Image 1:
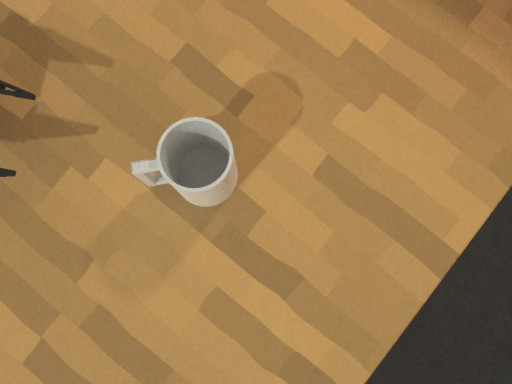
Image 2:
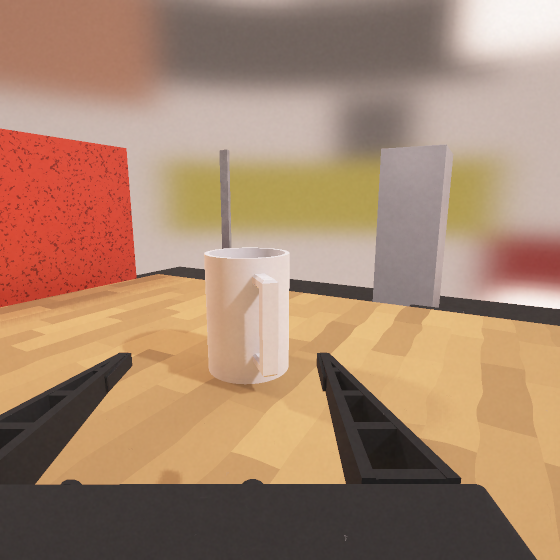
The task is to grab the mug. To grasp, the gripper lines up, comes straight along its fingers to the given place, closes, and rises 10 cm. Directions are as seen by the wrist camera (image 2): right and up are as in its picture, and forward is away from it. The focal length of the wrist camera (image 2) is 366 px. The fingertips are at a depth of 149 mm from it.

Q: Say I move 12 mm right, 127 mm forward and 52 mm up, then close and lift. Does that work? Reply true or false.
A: false
